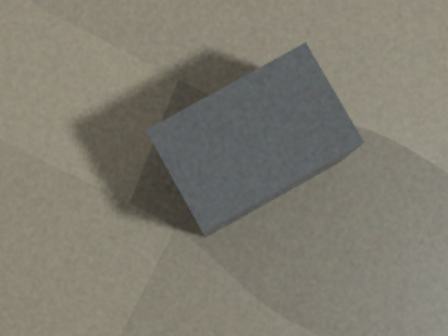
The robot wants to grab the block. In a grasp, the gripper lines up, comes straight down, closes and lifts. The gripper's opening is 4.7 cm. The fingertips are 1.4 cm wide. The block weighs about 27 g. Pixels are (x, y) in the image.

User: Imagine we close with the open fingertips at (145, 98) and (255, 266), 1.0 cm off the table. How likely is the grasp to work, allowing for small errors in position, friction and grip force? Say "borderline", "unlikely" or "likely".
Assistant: likely
